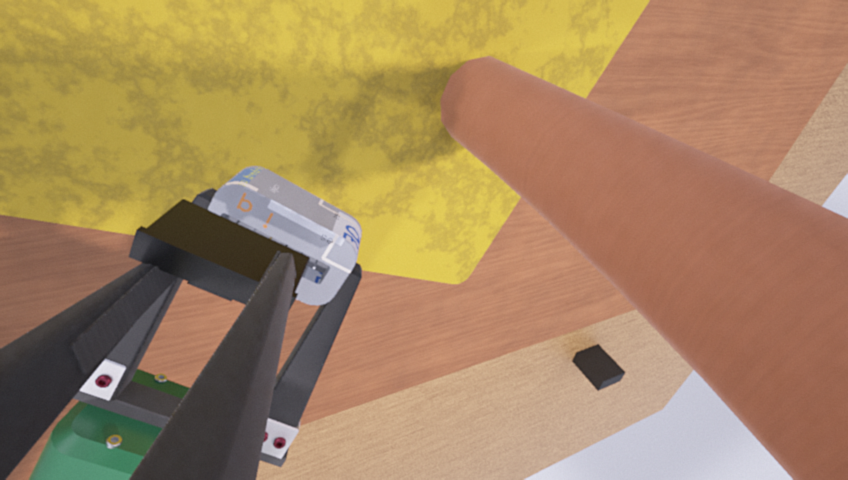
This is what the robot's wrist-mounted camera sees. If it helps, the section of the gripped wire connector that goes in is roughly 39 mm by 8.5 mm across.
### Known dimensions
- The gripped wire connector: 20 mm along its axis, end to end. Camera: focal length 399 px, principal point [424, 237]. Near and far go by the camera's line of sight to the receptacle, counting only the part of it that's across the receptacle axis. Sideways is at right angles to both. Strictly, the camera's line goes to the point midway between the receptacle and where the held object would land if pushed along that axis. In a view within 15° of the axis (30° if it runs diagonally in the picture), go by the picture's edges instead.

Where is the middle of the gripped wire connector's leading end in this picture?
[244, 239]
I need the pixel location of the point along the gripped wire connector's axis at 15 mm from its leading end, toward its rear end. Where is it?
[223, 267]
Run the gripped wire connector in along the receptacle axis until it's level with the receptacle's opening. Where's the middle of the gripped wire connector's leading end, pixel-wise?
[259, 220]
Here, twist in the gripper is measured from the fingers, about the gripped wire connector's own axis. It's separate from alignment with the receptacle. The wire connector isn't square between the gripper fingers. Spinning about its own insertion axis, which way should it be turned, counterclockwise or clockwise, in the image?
counterclockwise
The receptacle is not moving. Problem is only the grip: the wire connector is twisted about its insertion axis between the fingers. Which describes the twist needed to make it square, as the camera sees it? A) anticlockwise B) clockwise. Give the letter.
A
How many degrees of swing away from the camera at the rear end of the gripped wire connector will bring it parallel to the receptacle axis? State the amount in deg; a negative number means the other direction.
-4
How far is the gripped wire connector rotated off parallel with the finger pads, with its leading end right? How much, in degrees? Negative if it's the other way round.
2
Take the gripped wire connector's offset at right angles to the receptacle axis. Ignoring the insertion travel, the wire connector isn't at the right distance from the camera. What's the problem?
It's too close to the camera.
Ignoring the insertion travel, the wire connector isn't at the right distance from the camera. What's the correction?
Move it farther from the camera.
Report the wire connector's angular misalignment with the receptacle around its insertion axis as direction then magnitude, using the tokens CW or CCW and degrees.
CCW 2
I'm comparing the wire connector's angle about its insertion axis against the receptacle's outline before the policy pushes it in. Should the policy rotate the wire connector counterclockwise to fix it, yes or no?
No.
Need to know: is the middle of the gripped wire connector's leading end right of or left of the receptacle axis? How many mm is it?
9.2 mm left
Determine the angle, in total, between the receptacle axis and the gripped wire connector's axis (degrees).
4
